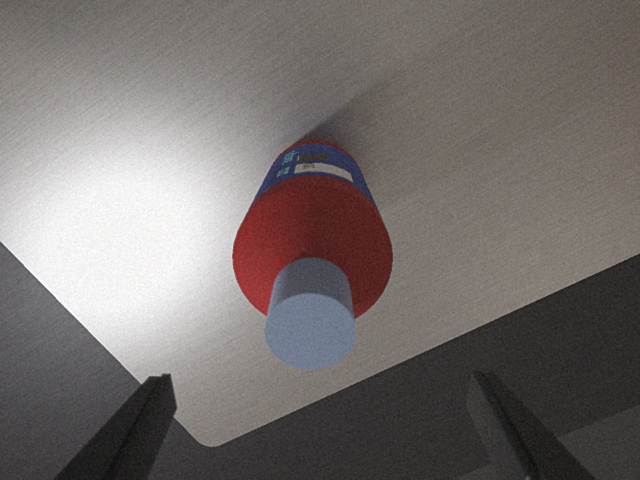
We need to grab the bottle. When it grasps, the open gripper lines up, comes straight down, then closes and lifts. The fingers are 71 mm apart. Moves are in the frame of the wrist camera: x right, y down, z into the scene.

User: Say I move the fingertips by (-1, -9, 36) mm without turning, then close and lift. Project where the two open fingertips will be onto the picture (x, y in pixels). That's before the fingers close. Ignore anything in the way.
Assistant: (212, 322) and (425, 320)

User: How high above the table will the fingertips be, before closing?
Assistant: 153 mm

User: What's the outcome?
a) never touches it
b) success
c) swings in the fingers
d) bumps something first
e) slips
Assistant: b
